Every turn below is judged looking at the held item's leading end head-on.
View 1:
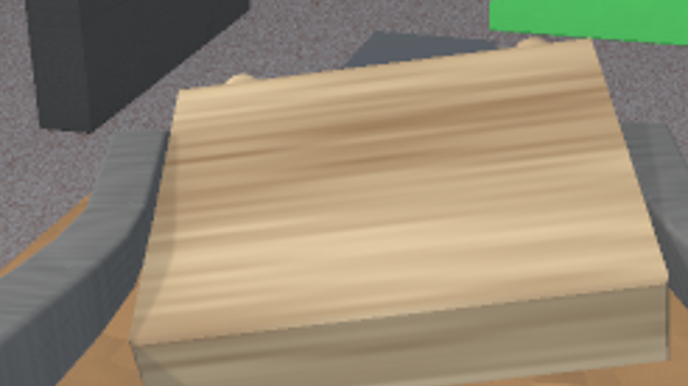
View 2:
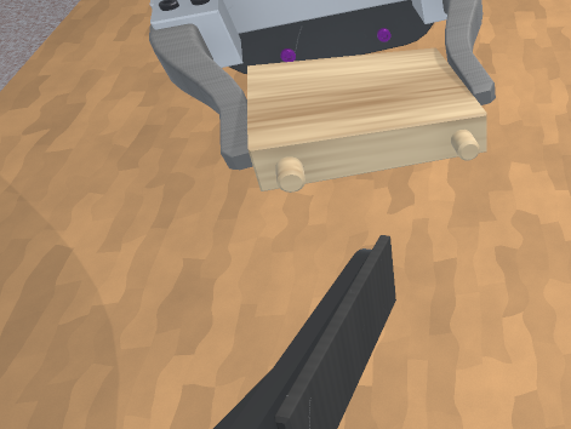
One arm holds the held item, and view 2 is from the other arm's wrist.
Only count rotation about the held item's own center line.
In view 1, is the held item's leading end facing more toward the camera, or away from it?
Away

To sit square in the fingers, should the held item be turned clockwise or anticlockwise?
Anticlockwise

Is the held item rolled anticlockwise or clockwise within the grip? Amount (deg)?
Clockwise, 7°
